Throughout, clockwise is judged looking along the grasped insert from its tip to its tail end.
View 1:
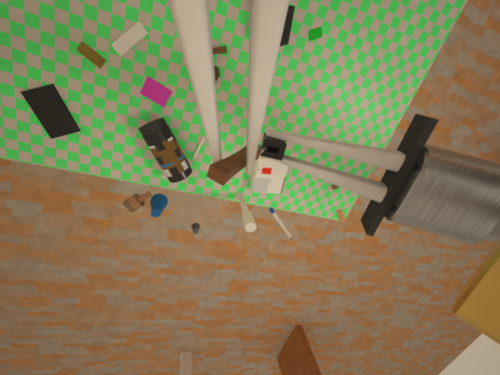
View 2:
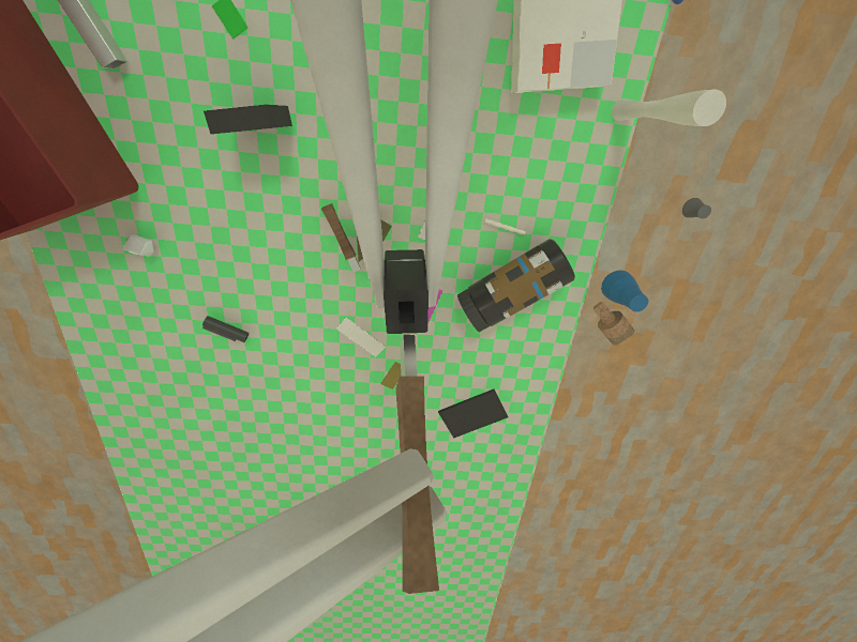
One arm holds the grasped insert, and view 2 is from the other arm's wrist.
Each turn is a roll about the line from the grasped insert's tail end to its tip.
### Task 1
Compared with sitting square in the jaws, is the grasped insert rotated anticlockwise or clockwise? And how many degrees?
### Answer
anticlockwise, 23 degrees
